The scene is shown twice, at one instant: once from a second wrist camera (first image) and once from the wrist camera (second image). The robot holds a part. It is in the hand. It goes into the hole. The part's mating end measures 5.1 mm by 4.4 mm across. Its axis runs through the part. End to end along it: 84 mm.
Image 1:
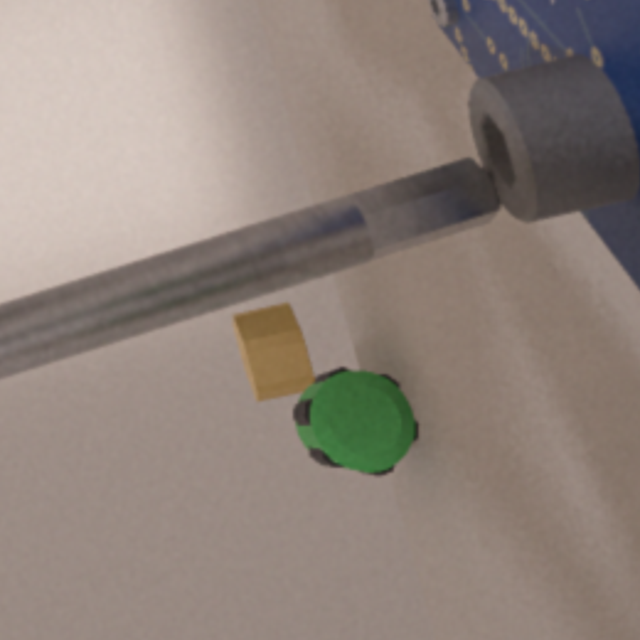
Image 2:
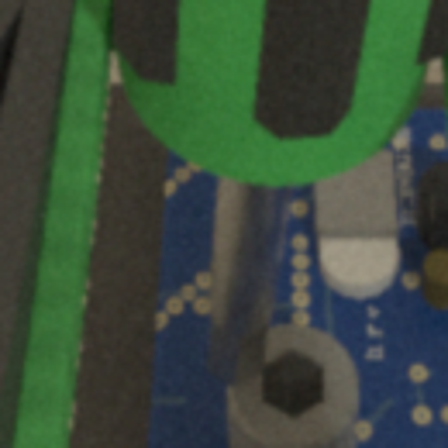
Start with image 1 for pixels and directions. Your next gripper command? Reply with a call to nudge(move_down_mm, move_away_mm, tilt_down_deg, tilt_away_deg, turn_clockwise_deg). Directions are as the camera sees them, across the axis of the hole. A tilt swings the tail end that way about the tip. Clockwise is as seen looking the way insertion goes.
nudge(-2.3, -4.4, -4, 10, 0)
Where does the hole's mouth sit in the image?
x=496, y=151
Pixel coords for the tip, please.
x=483, y=188
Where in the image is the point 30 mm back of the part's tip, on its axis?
x=96, y=310
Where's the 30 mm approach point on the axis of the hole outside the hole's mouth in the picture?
x=80, y=249
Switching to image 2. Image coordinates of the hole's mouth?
x=293, y=382
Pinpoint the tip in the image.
x=234, y=357
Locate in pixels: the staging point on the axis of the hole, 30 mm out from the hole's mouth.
x=295, y=127
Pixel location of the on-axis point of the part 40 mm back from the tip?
x=265, y=94
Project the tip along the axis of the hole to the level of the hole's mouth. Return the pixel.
x=234, y=362
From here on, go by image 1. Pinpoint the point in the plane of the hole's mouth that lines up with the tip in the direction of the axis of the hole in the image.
x=490, y=186
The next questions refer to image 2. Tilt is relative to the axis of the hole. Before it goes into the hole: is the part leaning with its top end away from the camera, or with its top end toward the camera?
toward
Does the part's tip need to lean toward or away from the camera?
It needs to lean toward the camera.
